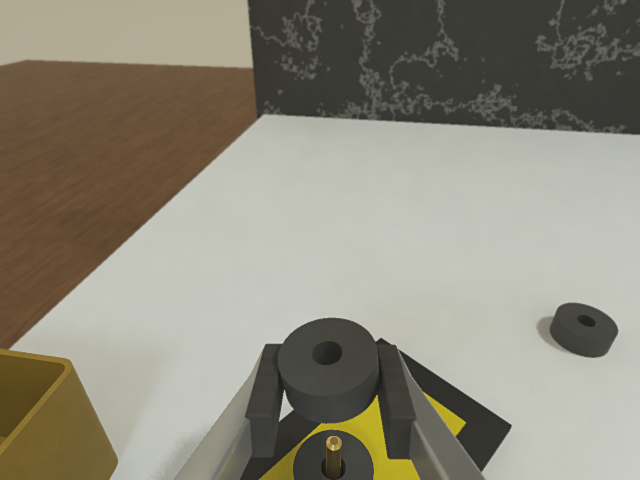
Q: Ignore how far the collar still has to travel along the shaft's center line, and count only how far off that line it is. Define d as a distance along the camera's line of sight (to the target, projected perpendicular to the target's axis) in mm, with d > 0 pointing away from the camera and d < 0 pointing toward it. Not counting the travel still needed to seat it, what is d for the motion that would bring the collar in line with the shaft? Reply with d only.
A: -3
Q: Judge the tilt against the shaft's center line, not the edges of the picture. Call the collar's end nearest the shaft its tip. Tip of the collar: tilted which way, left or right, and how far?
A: 6.9° to the right
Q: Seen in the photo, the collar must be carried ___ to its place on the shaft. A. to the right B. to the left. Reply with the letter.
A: A
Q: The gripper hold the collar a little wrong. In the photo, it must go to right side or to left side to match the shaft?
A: Right side
